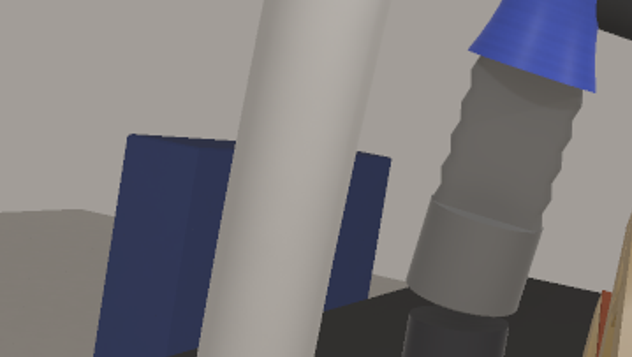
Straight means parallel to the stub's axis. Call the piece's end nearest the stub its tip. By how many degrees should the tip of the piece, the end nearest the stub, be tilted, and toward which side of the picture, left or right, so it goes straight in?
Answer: 7° to the right

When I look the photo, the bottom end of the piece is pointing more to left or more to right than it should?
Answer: left

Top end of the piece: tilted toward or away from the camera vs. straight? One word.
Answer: toward

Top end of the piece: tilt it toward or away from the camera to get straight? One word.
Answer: away

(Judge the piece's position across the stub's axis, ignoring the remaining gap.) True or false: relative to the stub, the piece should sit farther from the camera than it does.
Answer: False
